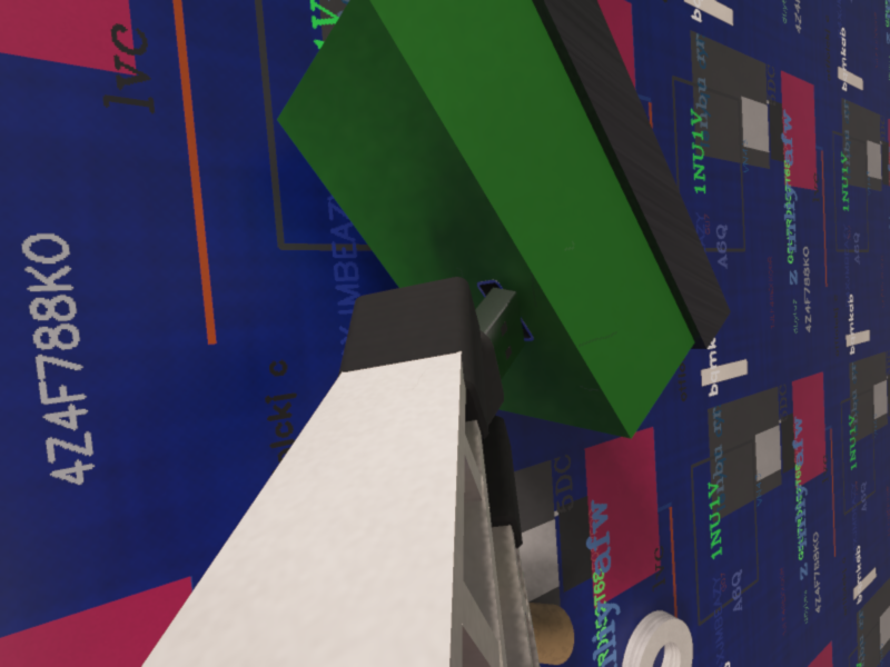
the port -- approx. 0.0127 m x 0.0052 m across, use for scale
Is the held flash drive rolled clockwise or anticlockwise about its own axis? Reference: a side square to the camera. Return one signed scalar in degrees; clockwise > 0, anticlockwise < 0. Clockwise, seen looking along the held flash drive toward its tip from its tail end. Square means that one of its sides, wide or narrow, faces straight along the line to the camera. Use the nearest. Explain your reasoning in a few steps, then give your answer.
Across its tip, its midline runs from (498, 314) to (521, 319)
Square to the camera, that would run from (499, 308) to (520, 324)
So it's rolled about 34° anticlockwise
Answer: -34
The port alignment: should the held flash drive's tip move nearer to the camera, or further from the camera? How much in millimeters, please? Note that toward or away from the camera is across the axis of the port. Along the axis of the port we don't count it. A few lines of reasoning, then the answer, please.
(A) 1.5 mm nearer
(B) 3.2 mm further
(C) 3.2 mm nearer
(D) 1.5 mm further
Tip at (509, 316), port at (505, 311)
Gap along the axis ≈ 2.0 mm
Pushed straight in, it lands at (516, 309)
Its miss has a component of 9.5 px nearer to the camera
Scale that way ≈ 2.98 px/mm
Offset = 9.5 / 2.98 = 3.2 mm
Answer: B
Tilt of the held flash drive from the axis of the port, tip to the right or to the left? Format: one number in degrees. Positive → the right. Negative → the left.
-5
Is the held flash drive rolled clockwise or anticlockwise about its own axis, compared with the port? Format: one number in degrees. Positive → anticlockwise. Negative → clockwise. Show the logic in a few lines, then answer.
Across its tip, its midline runs from (498, 314) to (521, 319)
Matched to the port, that would run from (500, 318) to (520, 314)
So it's rolled about 25° clockwise
Answer: -25
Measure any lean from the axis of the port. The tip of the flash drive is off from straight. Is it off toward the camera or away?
away
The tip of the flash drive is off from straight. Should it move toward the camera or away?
toward
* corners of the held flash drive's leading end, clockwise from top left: (493, 286), (517, 290), (525, 344), (503, 339)
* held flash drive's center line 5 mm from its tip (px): (496, 335)
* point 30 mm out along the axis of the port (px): (389, 433)
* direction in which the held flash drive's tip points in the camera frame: [0.53, -0.64, 0.55]
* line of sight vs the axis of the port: 59°
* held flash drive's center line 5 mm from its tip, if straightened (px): (492, 335)
